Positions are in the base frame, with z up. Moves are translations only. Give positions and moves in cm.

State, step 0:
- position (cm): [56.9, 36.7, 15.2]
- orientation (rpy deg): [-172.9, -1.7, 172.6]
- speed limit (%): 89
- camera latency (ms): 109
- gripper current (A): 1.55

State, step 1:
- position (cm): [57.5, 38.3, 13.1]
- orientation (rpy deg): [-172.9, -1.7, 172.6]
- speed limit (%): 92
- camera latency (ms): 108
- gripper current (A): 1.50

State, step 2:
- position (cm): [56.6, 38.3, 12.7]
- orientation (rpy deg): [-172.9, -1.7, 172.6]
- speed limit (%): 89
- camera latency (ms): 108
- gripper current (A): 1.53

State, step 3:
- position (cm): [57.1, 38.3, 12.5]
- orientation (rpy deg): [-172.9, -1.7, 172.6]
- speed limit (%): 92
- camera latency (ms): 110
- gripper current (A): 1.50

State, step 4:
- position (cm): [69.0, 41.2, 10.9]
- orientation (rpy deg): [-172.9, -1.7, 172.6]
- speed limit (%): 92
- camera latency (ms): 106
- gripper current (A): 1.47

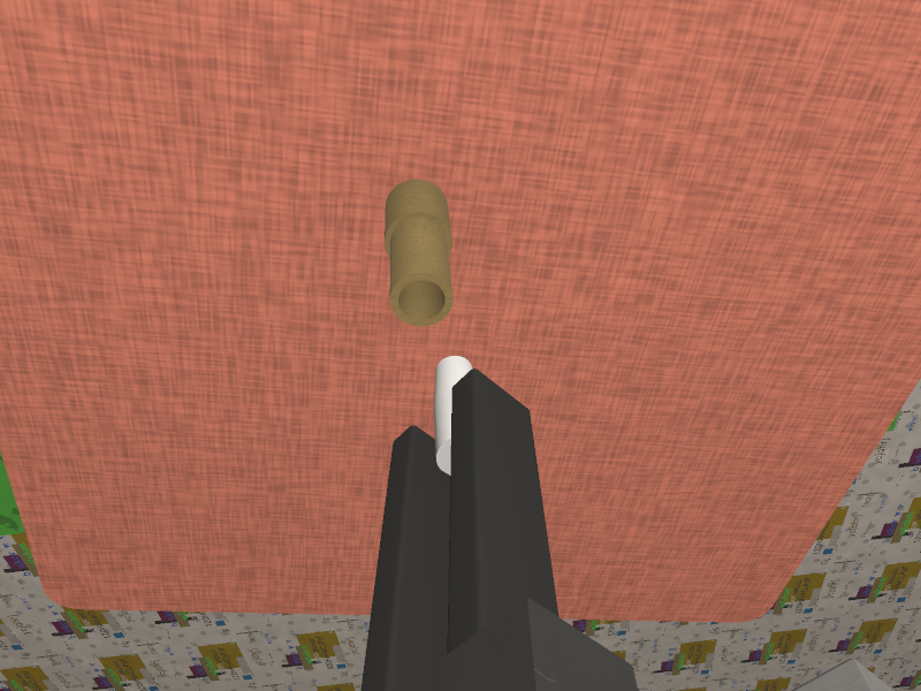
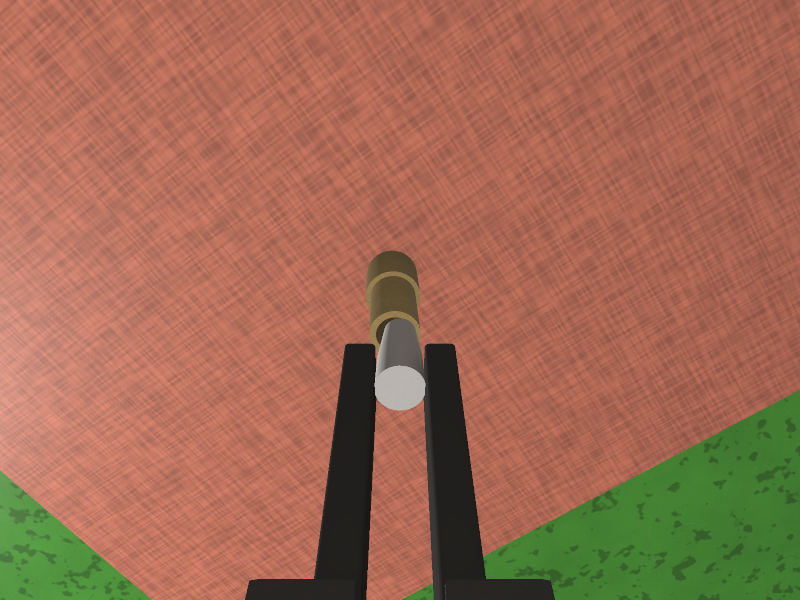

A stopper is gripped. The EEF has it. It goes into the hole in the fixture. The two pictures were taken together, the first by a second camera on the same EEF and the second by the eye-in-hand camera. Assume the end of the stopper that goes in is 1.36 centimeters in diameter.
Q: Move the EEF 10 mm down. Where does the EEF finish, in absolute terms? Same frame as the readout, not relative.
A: [69.0, 41.2, 9.9]
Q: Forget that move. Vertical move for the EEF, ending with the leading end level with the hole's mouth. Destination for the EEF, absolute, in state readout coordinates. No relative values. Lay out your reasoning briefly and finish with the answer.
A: Now at [69.0, 41.2, 10.9]
Move by [0.0, 0.0, -2.3]
x: 69.0 + 0.0 = 69.0
y: 41.2 + 0.0 = 41.2
z: 10.9 - 2.3 = 8.6
Final answer: [69.0, 41.2, 8.6]
